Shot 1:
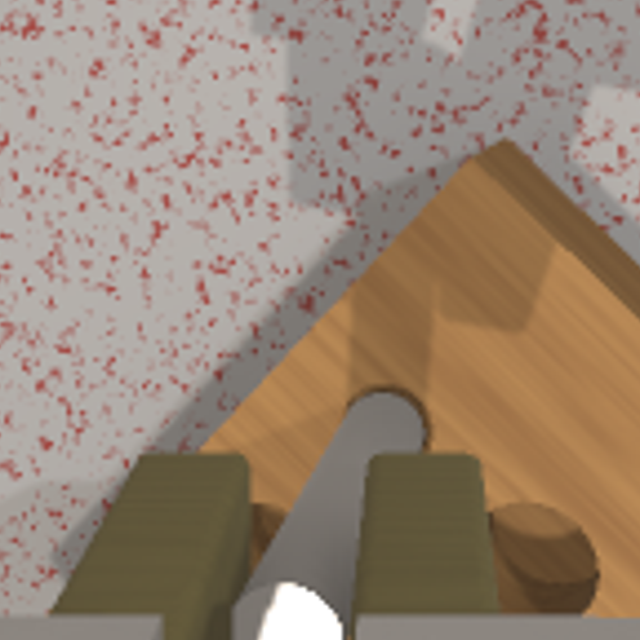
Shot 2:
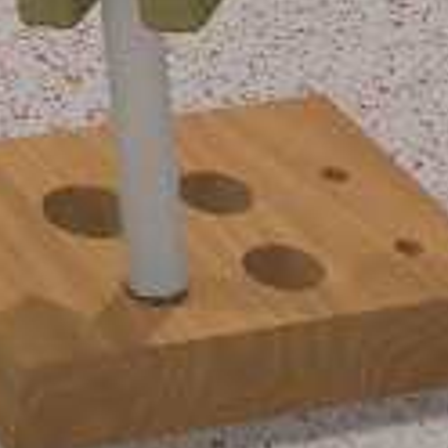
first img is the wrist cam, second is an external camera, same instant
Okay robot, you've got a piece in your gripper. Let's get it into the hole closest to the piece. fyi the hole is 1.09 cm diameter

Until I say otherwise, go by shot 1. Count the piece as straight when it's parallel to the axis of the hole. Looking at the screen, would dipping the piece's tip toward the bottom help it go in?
No
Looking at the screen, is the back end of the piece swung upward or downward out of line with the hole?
upward
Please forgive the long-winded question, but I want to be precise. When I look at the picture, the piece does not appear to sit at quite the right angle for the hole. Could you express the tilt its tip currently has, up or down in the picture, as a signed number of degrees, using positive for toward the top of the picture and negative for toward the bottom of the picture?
-3°
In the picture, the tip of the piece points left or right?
left
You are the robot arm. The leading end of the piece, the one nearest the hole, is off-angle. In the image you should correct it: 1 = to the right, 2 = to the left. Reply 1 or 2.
1
